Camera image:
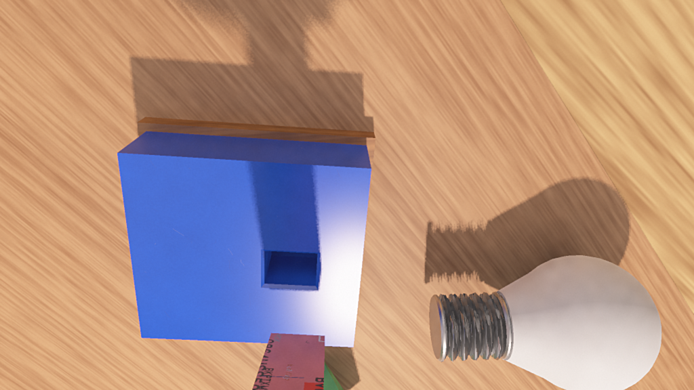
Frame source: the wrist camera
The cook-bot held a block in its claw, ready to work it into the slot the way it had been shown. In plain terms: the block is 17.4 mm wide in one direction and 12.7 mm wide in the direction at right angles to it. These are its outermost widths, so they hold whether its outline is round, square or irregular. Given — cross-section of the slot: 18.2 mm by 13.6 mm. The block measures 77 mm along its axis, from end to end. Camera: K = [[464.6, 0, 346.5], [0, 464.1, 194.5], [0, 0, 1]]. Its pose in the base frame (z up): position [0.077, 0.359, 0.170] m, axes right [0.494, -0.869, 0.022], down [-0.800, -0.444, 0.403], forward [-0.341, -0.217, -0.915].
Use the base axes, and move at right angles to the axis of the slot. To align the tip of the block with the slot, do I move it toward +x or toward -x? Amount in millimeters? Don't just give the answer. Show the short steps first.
Move to the right ≈ -5.9 mm, along [0.36, -0.93, 0.00]
Move away from the viewer ≈ -17.7 mm, along [-0.93, -0.36, 0.00]
x: -5.9 × 0.36 + -17.7 × -0.93 = 14.3 mm
Final answer: +x, 14.3 mm
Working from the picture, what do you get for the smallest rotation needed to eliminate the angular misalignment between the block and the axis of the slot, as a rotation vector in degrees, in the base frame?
[9, -17, 0]
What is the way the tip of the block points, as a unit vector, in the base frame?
[-0.29, -0.15, -0.94]
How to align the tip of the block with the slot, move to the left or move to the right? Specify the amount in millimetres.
left, 5.9 mm
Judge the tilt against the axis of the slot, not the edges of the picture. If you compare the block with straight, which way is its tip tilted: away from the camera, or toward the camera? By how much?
Away from the camera, 19 degrees
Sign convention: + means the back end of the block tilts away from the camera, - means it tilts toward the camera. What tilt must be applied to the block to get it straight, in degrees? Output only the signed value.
+19
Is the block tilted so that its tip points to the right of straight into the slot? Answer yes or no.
yes
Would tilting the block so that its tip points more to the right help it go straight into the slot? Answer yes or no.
no
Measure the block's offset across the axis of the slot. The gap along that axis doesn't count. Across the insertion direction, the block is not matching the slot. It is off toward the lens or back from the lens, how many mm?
Back from the lens, 17.7 mm.
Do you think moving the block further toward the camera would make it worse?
No
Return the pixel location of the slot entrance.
[290, 270]
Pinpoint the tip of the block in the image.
[297, 352]
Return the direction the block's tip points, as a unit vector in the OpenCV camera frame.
[-0.04, -0.08, 1.00]
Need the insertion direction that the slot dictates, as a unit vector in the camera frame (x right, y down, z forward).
[-0.02, -0.40, 0.91]
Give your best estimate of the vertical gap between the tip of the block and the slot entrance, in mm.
20.0 mm
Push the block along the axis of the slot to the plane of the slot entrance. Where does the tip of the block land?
[301, 313]
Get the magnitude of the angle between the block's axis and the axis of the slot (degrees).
19°
